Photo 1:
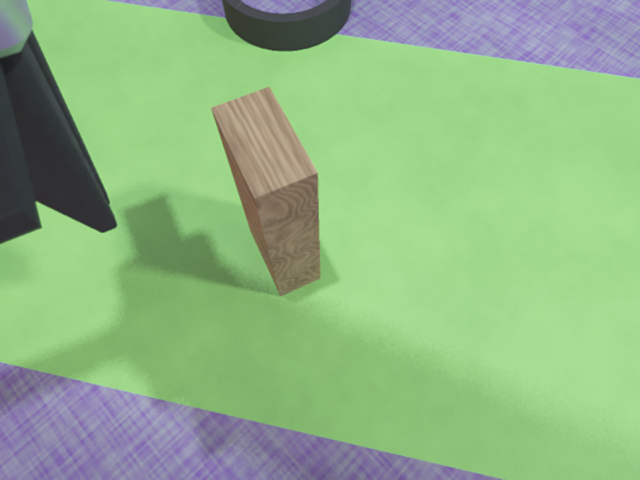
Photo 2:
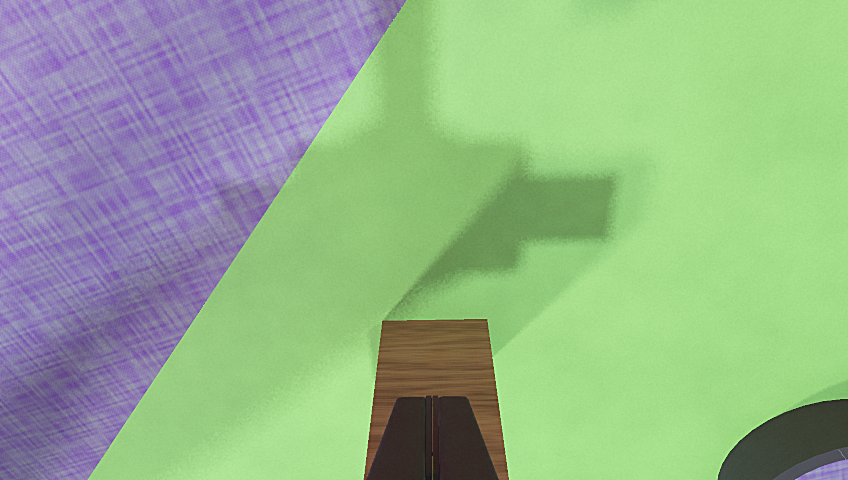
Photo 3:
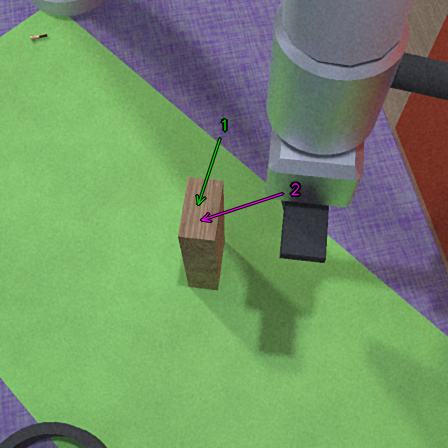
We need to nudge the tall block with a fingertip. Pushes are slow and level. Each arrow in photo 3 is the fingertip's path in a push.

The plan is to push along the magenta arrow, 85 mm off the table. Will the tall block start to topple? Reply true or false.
true
